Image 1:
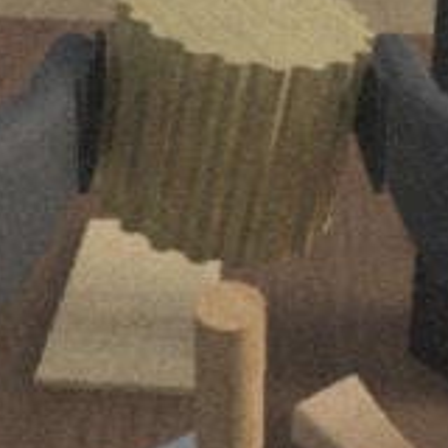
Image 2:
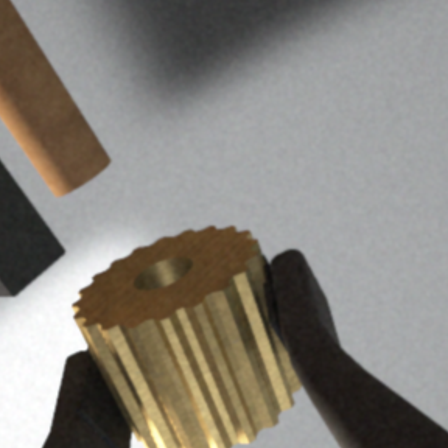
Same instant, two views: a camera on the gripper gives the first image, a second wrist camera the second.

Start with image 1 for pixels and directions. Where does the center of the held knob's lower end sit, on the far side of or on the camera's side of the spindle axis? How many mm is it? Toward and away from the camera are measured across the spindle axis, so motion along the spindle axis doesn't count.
0.0 mm
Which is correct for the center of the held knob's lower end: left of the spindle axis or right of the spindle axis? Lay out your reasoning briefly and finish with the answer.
Leading end at [211, 187], spindle at [229, 304]
Gap along the axis ≈ 16.5 mm
Pushed straight on, it lands at [212, 304]
Its miss has a component of 17.4 px left
Scale that way ≈ 8.25 px/mm
Offset = 17.4 / 8.25 = 2.1 mm
Answer: left
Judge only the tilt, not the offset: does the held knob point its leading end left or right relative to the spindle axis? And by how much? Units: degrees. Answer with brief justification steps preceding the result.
Leading end at [211, 187]
20 mm back along its center line: [242, 31]
If it were straight, that would be at [211, 28]
The difference has a component of 31.5 px right
At about 9.21 px/mm, that's 31.5 / 9.21 = 3.4 mm
Its tail end leans asin(3.4 / 20) = 10° that way, so its leading end points left
Answer: left, 10°
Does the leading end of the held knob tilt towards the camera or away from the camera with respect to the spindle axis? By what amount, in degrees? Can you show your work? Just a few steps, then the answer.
If it were straight, the held knob would be seen about 57° from end-on
It's seen about 57° from end-on
Its tail end leans 57 - 57 = 0°
Answer: 0°
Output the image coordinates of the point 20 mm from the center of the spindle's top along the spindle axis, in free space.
[230, 161]
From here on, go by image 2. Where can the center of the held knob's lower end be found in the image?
[163, 273]
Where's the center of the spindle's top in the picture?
[83, 177]
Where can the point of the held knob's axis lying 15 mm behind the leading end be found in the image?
[199, 358]
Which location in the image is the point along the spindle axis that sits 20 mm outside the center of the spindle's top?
[163, 299]
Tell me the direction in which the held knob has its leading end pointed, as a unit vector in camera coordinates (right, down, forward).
[-0.32, -0.79, -0.52]
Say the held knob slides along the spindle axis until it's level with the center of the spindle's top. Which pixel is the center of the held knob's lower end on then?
[96, 170]
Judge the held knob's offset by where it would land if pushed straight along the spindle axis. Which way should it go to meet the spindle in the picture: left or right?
Left
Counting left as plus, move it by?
2.0 mm
